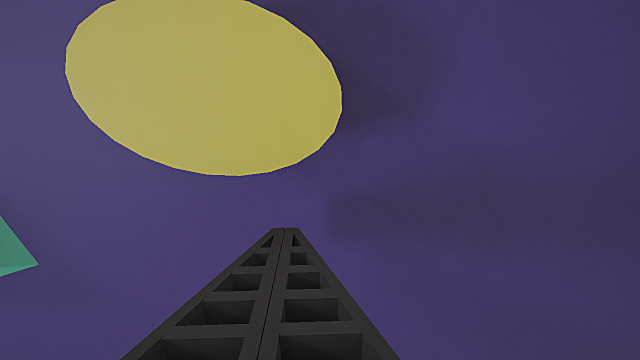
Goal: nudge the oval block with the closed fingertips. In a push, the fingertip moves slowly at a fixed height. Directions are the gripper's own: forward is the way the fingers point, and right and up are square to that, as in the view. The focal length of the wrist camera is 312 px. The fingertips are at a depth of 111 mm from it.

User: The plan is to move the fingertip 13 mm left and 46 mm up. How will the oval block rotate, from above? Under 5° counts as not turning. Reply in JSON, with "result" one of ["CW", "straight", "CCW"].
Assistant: {"result": "straight"}

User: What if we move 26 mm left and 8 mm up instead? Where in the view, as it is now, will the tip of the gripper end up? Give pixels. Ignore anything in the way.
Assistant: (209, 231)

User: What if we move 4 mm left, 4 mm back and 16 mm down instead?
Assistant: (275, 294)

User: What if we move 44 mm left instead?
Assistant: (161, 252)
